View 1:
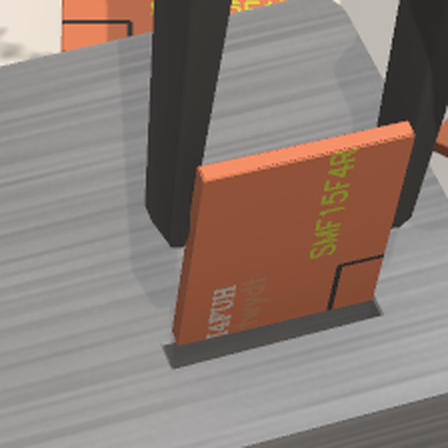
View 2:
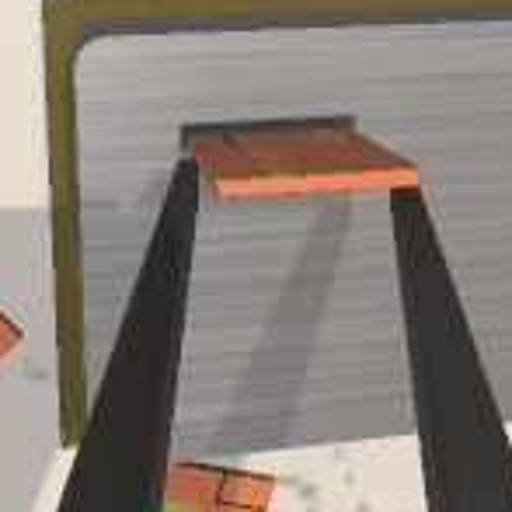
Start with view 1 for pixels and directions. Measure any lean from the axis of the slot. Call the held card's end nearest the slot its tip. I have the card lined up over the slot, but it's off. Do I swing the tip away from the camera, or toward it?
Toward the camera.

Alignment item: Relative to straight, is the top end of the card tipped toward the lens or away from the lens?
The top end is tipped 5° toward the lens.

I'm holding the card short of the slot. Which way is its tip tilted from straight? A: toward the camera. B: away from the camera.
B

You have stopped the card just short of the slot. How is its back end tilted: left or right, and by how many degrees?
Right, 4°

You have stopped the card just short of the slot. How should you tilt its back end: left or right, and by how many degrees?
Left, 4°

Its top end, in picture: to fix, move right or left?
left
